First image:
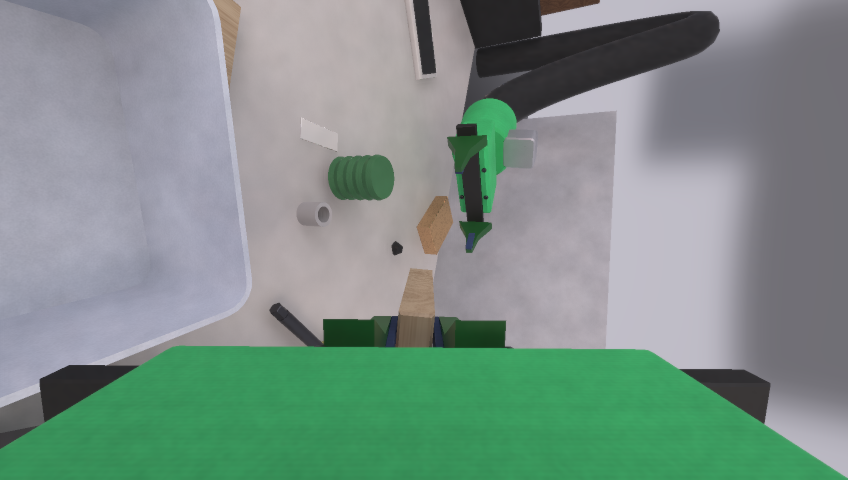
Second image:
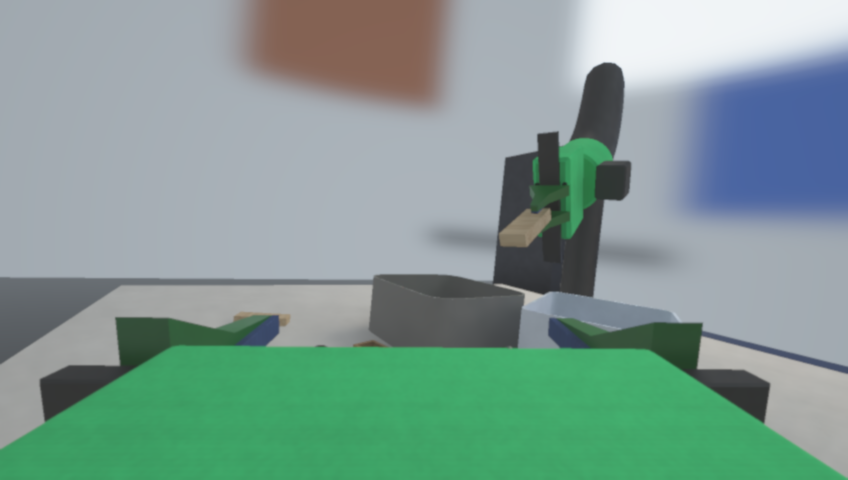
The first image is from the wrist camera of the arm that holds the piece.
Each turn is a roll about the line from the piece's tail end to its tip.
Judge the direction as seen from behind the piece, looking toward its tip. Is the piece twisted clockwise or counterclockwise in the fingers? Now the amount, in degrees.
4.2 deg clockwise
